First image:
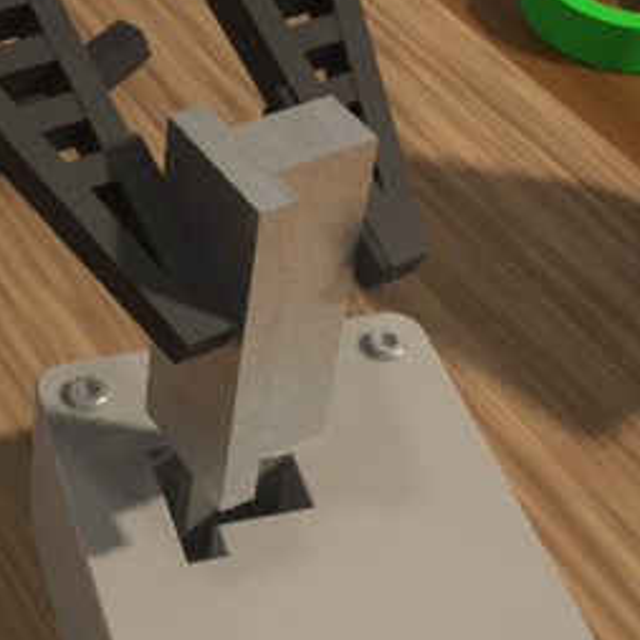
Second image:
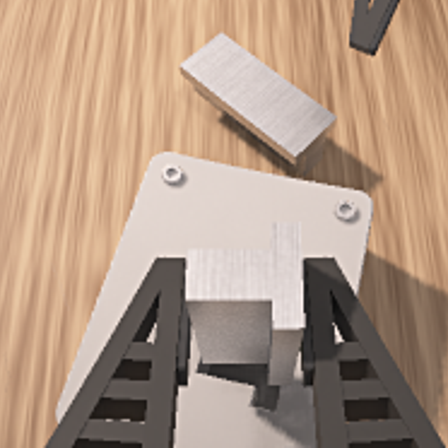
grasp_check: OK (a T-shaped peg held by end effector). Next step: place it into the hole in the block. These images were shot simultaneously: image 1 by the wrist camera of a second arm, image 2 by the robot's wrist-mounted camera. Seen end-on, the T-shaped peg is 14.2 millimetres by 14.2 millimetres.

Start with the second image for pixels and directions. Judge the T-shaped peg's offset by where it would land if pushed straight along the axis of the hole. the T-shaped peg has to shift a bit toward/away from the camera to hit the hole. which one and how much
toward, 1 mm
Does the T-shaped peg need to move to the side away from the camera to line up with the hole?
No
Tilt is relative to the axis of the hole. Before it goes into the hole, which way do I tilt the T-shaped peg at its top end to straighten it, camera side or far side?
Far side
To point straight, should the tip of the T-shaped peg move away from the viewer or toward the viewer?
toward
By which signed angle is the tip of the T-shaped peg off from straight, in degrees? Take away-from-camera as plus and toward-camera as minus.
+3°
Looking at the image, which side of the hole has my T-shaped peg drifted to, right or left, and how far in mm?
Right, 1 mm
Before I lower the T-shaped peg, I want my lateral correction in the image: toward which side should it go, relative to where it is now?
The left.
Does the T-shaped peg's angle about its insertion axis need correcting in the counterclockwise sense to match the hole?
No.
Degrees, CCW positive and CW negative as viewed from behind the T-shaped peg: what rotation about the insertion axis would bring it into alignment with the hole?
-14°
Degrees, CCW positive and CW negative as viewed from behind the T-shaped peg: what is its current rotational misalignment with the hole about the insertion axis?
14°
